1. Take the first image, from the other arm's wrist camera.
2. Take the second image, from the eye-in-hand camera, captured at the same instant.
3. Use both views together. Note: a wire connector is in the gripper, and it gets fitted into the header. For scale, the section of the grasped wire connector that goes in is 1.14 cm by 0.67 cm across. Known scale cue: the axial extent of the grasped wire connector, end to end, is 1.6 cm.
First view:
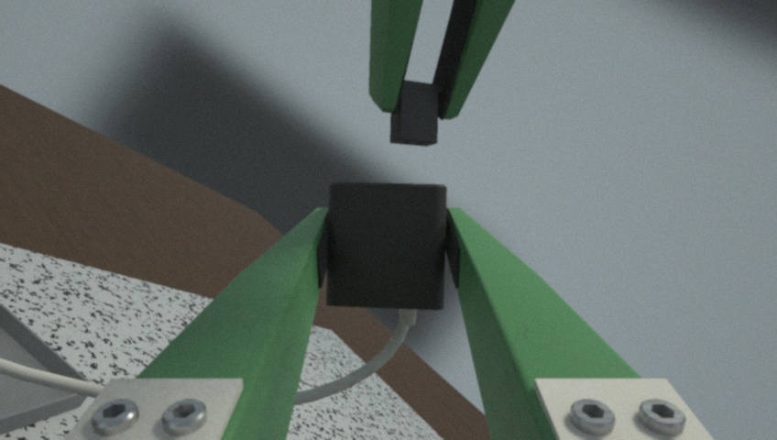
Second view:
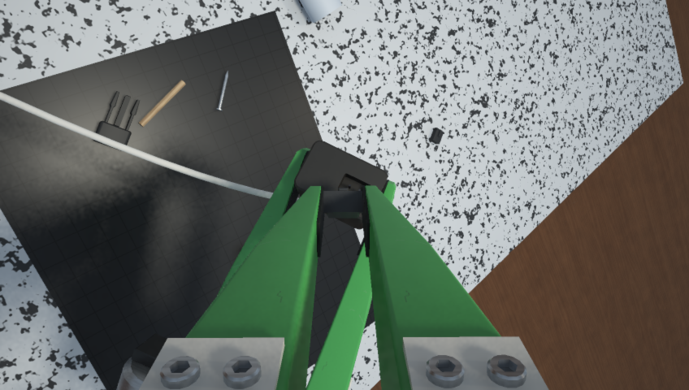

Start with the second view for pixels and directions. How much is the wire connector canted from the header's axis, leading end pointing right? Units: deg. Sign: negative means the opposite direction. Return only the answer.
0

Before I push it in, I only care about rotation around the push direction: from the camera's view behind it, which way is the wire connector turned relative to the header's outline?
Counterclockwise

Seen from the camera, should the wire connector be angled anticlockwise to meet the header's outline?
No

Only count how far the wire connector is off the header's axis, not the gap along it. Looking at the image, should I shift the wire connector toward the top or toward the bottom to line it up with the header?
Shift it toward the top of the image.

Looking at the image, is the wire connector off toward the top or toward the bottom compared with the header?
It's off toward the bottom of the image.
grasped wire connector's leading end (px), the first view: (413, 143)
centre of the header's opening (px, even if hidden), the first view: (411, 186)
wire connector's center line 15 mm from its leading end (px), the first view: (415, 87)
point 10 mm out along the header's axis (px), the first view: (412, 151)
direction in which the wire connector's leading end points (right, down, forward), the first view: [-0.03, 1.00, -0.01]
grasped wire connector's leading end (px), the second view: (343, 208)
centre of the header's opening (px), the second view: (354, 186)
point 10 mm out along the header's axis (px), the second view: (355, 181)
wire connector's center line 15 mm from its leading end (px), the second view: (343, 201)
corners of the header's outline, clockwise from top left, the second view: (345, 172), (372, 185), (364, 201), (337, 188)
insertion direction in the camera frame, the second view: [0.00, 0.19, 0.98]
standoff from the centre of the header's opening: 10.6 mm
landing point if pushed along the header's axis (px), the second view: (343, 213)
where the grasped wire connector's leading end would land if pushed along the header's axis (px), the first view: (412, 183)
